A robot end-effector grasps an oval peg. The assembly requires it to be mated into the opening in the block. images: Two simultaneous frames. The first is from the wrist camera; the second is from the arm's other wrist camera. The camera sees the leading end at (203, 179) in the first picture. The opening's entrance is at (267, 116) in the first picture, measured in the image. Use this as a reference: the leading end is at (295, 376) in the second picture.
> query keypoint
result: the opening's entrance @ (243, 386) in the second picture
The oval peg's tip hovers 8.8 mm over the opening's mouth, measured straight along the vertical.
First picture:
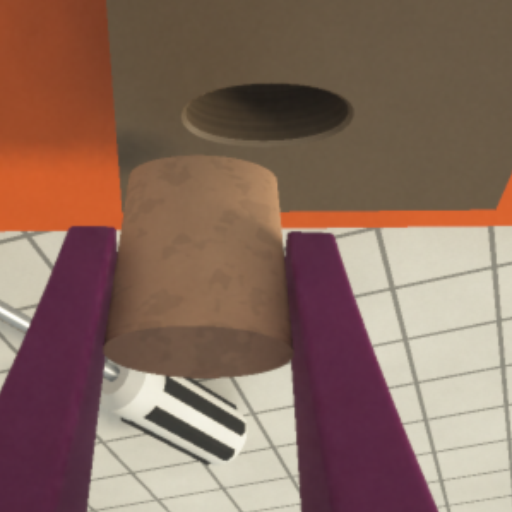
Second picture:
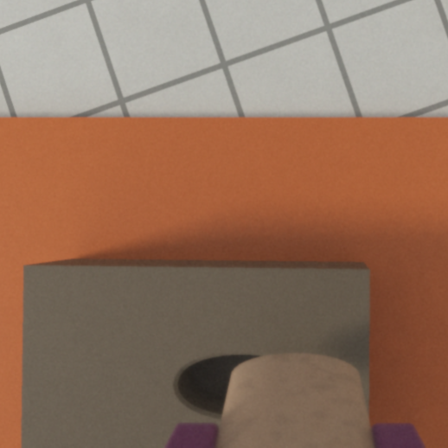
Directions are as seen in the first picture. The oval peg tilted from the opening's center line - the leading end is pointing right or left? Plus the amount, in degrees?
2° right
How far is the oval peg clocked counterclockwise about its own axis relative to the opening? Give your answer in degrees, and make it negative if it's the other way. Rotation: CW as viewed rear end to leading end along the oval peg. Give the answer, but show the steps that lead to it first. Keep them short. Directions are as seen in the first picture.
Across its leading end, its midline runs from (131, 177) to (274, 181)
Matched to the opening, that would run from (131, 177) to (274, 181)
So it's rolled about 0°
Answer: 0
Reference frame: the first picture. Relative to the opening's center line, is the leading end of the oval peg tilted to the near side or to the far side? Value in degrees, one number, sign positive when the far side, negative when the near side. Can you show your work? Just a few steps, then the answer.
Leading end at (203, 179)
30 mm back along its center line: (199, 327)
If it were straight, that would be at (212, 362)
The difference has a component of 30.6 px to the near side
At about 4.7 px/mm, that's 30.6 / 4.7 = 6.5 mm
Its rear end leans asin(6.5 / 30) = 13° that way, so its leading end points to the far side
Answer: 13
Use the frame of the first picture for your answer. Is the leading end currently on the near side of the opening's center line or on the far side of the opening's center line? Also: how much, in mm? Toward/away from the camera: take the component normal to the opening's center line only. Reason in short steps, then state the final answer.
The first picture: leading end at (203, 179), opening at (267, 116)
The second picture: leading end at (295, 376), opening at (243, 386)
Let g be the gap along the axis, d the offset away from the first picture's camera, and s the offset to the right in the first picture
s ≈ -10.0 mm
In the first picture it looks 7.6 mm out along the axis: 0.67 g + 0.74 d + 0.05 s = 7.6
In the second picture it looks -5.3 mm out along the axis: 0.27 g - 0.79 d + 0.55 s = -5.3
Solving: g = 9.0 mm, d = 2.8 mm
Answer: 2.8 mm to the far side
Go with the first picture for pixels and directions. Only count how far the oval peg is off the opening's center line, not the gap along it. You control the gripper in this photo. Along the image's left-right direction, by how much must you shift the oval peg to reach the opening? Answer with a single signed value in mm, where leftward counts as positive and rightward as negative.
-10.0 mm
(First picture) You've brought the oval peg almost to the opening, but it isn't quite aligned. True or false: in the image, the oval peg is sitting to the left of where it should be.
True
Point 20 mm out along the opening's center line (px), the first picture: (280, 219)
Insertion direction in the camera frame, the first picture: [-0.05, -0.77, 0.64]
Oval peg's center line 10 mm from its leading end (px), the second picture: (295, 406)
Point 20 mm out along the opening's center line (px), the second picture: (225, 420)
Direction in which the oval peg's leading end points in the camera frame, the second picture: [0.00, -0.20, 0.98]
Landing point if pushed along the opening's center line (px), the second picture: (298, 364)
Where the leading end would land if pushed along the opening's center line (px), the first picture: (201, 136)
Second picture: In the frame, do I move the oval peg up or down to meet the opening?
down
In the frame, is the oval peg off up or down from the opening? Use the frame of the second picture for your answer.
up
